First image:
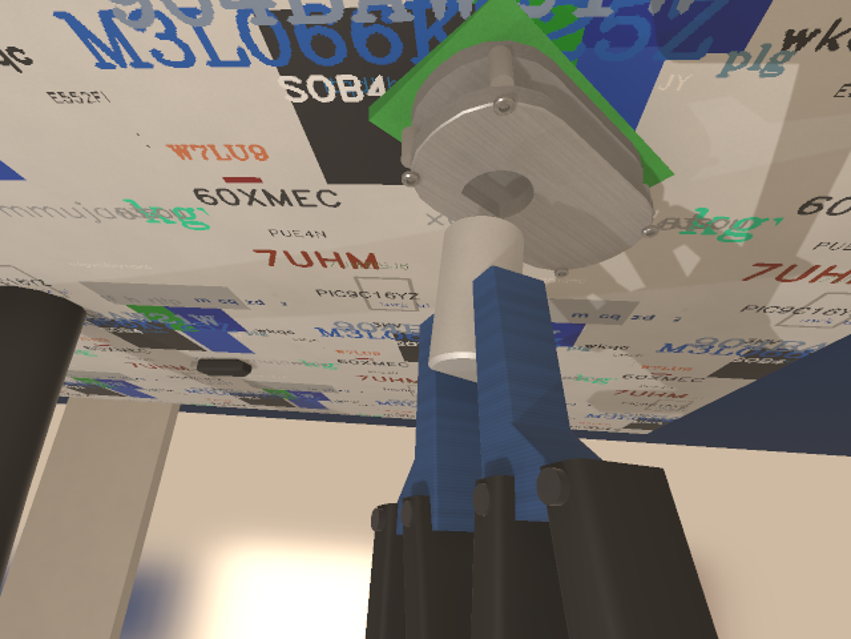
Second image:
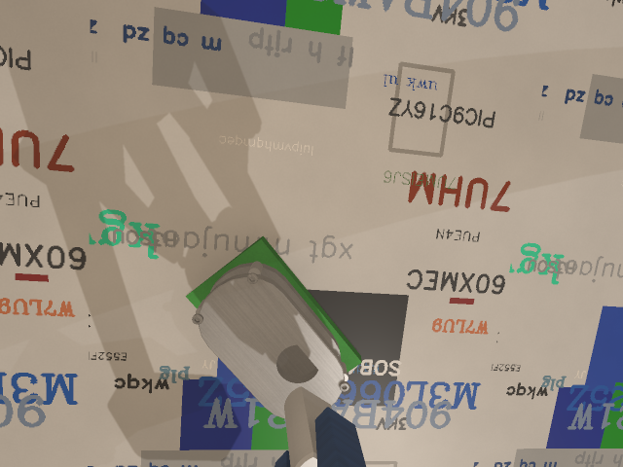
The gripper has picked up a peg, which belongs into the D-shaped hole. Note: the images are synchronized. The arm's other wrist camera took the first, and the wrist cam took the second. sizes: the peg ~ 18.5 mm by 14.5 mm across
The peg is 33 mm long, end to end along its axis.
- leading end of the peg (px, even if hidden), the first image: (483, 237)
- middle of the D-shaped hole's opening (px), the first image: (496, 196)
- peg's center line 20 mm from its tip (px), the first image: (477, 314)
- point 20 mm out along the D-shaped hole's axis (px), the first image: (502, 262)
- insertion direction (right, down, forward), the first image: [0.00, -0.90, 0.45]
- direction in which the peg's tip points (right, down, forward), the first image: [0.12, -0.90, 0.42]
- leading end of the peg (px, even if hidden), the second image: (307, 403)
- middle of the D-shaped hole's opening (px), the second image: (298, 364)
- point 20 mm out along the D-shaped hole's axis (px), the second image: (297, 394)
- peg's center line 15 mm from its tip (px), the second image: (313, 432)
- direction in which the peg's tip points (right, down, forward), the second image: [-0.15, -0.23, 0.96]
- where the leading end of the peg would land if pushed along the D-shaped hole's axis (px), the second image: (306, 377)
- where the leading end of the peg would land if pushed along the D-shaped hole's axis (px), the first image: (480, 180)

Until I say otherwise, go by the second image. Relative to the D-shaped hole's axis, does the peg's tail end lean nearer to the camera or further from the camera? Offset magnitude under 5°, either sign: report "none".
none

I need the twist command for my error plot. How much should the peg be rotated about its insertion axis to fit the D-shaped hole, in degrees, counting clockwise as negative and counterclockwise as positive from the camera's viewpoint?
-14°

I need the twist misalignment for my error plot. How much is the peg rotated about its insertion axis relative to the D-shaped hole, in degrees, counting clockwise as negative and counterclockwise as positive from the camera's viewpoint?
14°

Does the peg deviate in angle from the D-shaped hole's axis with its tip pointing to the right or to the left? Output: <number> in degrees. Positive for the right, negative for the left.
-7

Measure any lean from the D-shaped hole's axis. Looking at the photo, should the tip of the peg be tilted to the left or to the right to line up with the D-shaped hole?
To the right.

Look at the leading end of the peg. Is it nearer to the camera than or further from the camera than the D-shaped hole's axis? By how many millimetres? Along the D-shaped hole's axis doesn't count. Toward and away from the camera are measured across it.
further, 7 mm

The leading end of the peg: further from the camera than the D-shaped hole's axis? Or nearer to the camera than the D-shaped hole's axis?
further
